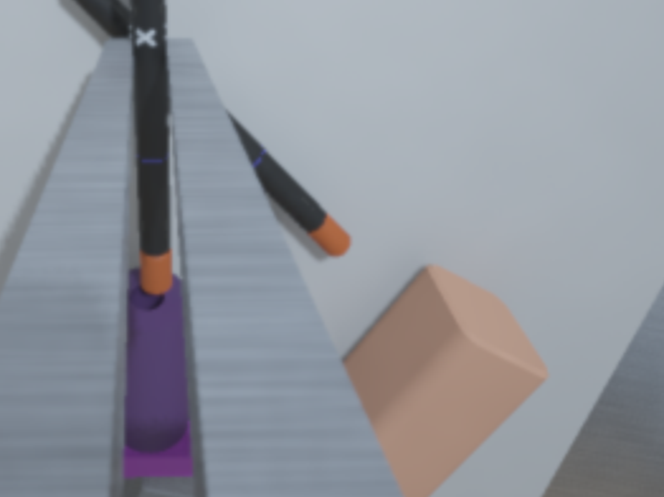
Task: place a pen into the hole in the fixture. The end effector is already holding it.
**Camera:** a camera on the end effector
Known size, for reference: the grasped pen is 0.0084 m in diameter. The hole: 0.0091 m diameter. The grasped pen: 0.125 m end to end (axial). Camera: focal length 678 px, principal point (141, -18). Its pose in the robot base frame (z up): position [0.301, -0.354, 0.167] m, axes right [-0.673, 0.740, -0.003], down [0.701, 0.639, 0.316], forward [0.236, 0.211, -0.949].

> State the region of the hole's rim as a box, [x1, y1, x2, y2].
[129, 284, 164, 310]
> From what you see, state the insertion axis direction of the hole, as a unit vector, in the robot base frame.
[0.73, 0.69, 0.00]
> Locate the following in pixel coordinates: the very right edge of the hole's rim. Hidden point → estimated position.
(164, 296)
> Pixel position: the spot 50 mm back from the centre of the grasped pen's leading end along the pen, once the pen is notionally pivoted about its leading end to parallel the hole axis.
(153, 117)
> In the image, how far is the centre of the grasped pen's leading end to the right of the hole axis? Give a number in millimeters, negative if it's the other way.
+3
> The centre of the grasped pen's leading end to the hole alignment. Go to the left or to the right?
left
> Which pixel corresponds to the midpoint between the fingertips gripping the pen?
(149, 44)
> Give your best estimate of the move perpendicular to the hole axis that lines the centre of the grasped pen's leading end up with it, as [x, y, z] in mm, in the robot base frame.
[1.7, -1.8, 2.9]
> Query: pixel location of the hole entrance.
(147, 296)
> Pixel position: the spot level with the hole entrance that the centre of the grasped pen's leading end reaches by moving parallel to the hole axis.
(156, 288)
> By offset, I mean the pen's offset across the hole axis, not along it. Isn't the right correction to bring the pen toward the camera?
Yes
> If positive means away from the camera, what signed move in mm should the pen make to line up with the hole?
-3 mm
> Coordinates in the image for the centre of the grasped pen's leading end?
(156, 284)
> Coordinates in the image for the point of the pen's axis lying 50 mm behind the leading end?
(151, 117)
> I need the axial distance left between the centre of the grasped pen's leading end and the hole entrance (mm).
1 mm
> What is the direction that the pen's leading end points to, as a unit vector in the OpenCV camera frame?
[0.03, 0.95, 0.32]
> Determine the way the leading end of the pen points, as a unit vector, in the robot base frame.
[0.72, 0.70, 0.00]
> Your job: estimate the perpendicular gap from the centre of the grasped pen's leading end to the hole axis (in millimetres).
4 mm
